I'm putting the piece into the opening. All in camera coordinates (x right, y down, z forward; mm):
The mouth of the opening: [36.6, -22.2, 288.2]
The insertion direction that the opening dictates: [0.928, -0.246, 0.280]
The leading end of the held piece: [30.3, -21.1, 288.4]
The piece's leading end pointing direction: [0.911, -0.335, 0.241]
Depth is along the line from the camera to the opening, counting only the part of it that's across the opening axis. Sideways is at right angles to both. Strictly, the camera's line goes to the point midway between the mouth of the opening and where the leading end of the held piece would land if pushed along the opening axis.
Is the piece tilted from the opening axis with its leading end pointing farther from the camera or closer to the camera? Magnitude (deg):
2.0 deg closer
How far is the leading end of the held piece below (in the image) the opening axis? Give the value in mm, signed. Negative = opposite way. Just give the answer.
-0.4
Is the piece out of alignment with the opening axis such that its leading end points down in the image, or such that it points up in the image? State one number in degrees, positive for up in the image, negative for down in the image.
+5.3
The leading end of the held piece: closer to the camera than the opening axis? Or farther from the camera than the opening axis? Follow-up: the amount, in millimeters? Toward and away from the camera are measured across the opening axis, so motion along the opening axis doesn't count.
2.1 mm farther
